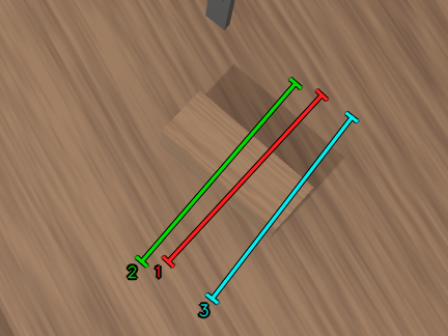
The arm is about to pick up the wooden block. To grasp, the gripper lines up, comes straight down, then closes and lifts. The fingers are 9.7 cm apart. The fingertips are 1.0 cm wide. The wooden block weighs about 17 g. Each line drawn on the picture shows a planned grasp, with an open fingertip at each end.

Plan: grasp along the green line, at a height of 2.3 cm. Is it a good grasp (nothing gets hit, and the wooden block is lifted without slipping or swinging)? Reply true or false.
false
